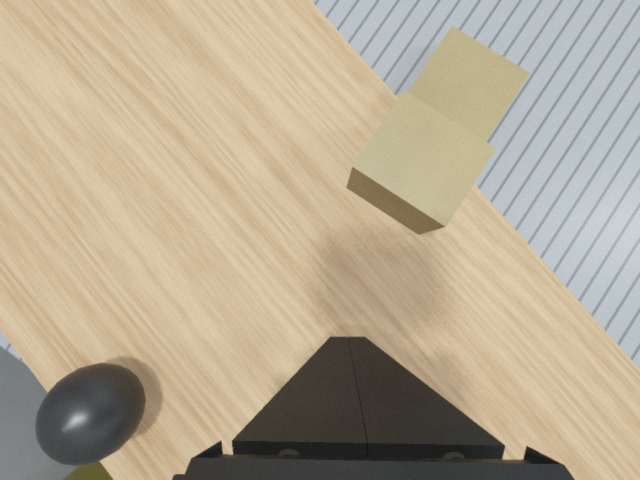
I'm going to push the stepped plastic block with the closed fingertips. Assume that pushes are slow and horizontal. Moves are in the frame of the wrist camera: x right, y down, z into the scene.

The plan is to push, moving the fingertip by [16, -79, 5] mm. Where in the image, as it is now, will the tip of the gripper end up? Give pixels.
[381, 159]

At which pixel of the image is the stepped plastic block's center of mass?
[427, 145]

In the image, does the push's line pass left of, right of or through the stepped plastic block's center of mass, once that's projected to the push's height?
Left of it

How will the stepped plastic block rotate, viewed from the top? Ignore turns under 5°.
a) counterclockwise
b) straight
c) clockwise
c

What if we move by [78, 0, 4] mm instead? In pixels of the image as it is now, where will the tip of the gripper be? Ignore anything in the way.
[527, 340]

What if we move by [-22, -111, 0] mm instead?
[294, 79]

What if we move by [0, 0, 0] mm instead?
[347, 341]

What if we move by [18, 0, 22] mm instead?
[379, 328]
